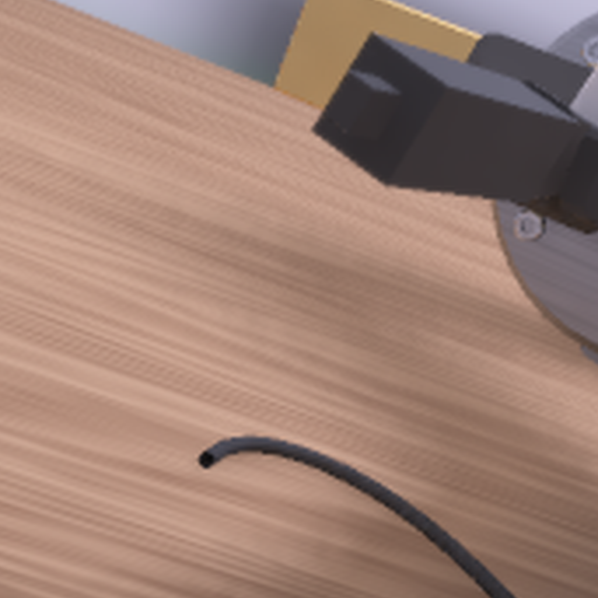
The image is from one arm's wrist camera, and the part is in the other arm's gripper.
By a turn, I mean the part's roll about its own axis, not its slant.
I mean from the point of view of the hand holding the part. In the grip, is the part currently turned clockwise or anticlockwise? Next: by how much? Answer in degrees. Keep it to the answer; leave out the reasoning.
anticlockwise, 12°
